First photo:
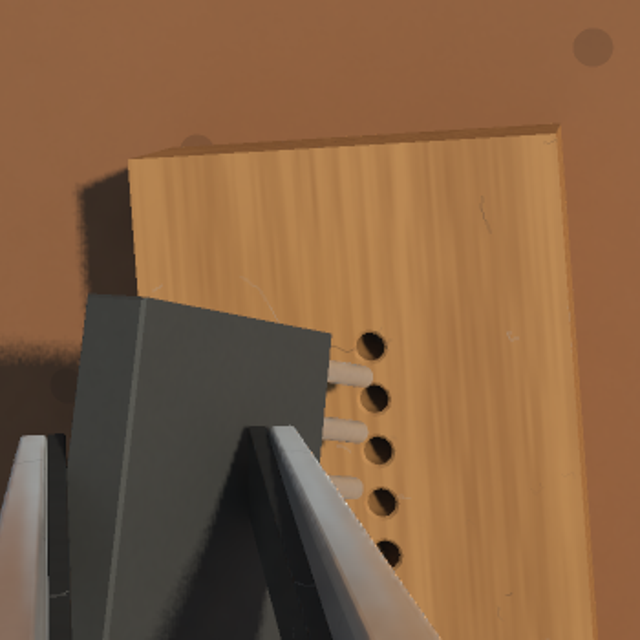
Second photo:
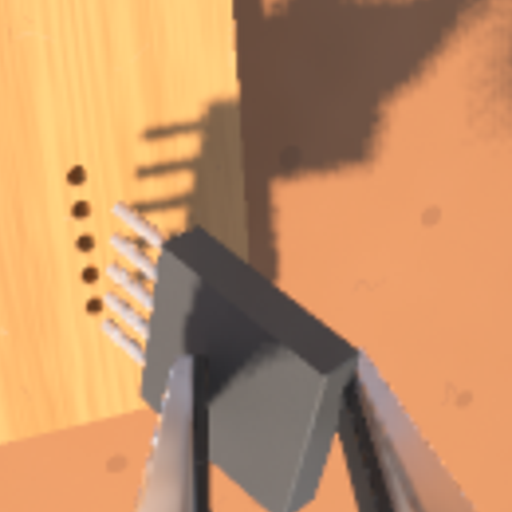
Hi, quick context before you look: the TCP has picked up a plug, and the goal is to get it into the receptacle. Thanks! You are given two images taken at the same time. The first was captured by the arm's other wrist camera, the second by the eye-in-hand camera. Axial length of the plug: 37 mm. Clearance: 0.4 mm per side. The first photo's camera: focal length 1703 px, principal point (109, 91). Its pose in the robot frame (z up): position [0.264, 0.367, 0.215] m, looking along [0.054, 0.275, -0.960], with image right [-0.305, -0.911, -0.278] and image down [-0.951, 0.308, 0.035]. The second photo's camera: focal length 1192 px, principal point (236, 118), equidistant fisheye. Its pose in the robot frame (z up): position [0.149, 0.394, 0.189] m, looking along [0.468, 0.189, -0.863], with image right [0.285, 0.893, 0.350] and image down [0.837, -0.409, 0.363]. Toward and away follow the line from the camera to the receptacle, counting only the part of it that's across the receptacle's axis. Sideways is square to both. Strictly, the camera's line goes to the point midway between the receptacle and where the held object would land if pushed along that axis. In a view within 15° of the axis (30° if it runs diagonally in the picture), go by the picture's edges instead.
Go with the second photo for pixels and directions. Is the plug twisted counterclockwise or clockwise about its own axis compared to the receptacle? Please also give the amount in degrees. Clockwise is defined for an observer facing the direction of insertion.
clockwise, 4°
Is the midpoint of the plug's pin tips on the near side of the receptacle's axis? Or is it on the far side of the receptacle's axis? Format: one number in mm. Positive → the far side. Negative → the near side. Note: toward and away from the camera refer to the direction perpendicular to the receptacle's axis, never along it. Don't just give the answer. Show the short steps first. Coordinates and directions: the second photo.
The second photo: leading end at (112, 267), receptacle at (87, 243)
The first photo: leading end at (354, 488), receptacle at (377, 451)
Let g be the gap along the axis, d the offset away from the second photo's camera, and s the offset to the right in the second photo
s ≈ 1.3 mm
In the second photo it looks 4.3 mm out along the axis: 0.51 g + 0.86 d - 0.01 s = 4.3
In the first photo it looks 4.0 mm out along the axis: 0.27 g - 0.63 d + 0.73 s = 4.0
Solving: g = 9.6 mm, d = -0.7 mm
So: -0.7
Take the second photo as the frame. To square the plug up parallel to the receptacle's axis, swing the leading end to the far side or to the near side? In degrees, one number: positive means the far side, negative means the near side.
24
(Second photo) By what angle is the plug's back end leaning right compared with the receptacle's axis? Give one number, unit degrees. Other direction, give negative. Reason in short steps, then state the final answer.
Leading end at (112, 267)
30 mm back along its center line: (279, 410)
If it were straight, that would be at (186, 398)
The difference has a component of 79.0 px right
At about 8.96 px/mm, that's 79.0 / 8.96 = 8.8 mm
Its back end leans asin(8.8 / 30) = 17° that way, so its leading end points left
So: 17
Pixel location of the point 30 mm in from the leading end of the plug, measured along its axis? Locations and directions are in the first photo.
(148, 472)
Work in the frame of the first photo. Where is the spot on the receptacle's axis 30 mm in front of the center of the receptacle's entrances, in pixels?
(330, 540)
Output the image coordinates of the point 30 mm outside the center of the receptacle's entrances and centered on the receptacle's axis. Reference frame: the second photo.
(151, 362)
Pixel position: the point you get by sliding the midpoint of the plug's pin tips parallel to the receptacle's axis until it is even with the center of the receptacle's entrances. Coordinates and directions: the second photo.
(93, 234)
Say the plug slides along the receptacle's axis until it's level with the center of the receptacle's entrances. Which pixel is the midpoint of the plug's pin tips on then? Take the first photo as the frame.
(367, 462)
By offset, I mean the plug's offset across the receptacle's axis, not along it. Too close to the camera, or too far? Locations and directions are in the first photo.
Too far.
